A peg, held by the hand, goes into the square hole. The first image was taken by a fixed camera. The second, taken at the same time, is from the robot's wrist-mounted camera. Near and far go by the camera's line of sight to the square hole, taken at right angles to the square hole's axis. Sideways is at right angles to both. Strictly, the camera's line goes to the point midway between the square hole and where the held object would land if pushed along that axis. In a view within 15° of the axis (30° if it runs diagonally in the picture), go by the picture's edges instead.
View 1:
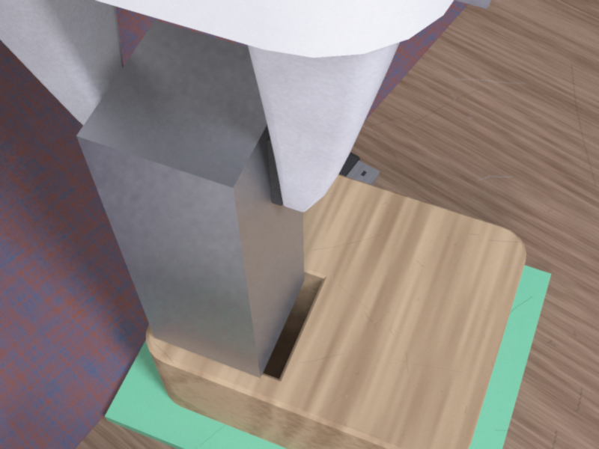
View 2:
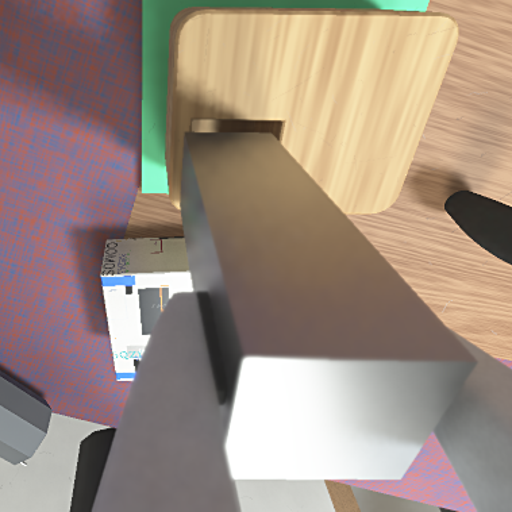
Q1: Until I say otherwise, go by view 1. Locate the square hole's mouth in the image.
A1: (247, 306)

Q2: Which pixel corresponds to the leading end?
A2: (230, 308)

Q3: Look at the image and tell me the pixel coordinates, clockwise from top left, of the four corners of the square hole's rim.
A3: (219, 241), (323, 277), (279, 378), (169, 336)

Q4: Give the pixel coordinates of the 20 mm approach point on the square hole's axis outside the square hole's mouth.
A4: (242, 272)

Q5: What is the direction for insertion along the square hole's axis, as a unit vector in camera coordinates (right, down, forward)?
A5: [0.01, 0.53, 0.85]

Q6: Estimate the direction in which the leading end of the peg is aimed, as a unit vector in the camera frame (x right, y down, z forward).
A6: [0.01, 0.53, 0.85]

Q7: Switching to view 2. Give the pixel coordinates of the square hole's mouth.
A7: (232, 162)

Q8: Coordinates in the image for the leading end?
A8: (223, 171)

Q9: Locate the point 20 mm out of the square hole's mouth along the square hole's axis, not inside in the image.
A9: (245, 187)

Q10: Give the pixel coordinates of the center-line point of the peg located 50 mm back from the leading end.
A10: (260, 259)

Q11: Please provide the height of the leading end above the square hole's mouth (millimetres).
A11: 1.7 mm

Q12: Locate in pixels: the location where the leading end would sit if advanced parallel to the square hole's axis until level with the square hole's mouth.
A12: (222, 169)

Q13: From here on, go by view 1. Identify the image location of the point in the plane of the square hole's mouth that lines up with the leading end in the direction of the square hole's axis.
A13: (231, 311)

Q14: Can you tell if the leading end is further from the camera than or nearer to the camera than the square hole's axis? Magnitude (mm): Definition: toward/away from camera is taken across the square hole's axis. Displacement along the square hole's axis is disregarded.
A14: nearer, 0.6 mm

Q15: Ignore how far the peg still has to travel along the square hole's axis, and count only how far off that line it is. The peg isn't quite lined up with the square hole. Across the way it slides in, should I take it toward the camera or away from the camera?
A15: away

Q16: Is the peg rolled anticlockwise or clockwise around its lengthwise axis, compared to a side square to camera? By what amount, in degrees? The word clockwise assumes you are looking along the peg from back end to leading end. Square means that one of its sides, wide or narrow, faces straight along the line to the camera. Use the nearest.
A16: clockwise, 34°

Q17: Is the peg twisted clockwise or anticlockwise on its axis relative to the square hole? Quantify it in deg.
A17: 0°

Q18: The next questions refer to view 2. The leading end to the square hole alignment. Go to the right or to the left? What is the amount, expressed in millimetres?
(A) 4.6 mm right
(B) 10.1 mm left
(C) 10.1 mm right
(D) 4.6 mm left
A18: A

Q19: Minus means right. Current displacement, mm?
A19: 4.6 mm

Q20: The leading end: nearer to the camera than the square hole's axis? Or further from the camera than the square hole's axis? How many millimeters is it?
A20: further, 1.0 mm
